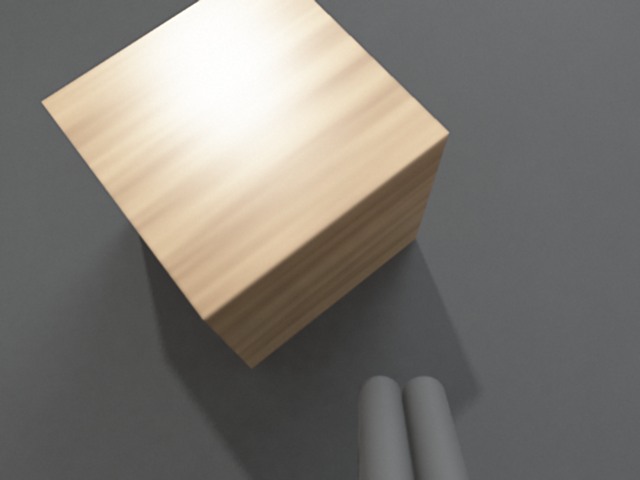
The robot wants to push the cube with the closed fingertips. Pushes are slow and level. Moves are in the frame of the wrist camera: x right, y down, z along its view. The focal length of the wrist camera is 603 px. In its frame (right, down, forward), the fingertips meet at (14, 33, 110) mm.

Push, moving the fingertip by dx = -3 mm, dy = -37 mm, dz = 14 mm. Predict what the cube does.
It slides, and turns counterclockwise by about 25° (seen from above).

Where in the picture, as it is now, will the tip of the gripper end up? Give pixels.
(374, 219)

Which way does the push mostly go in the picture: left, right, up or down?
up

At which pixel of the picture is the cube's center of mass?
(259, 181)

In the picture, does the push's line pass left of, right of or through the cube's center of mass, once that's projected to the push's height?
Right of it
